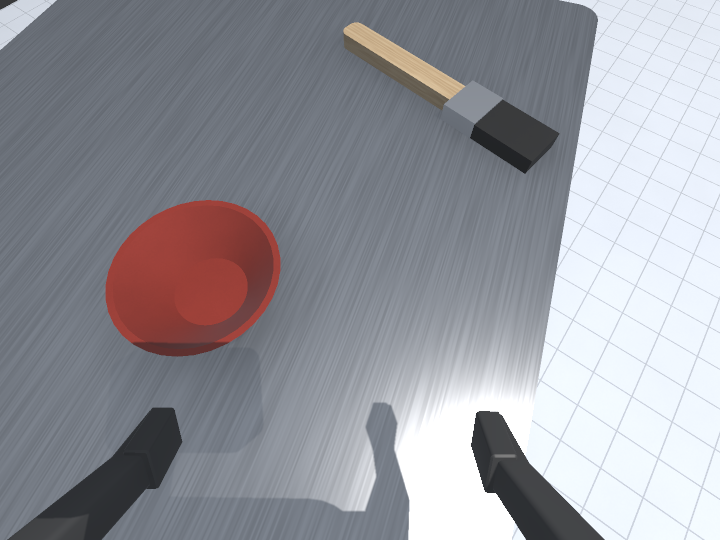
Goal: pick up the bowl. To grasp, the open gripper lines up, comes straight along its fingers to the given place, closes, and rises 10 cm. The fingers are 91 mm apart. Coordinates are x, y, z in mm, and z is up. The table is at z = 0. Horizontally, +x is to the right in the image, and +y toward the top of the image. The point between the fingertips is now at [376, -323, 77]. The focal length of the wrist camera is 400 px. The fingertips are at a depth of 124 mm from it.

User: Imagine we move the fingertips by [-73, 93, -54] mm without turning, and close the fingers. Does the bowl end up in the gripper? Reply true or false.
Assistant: true

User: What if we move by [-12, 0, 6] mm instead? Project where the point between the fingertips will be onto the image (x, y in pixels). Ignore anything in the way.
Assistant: [283, 425]

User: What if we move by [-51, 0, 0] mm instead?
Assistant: [162, 426]
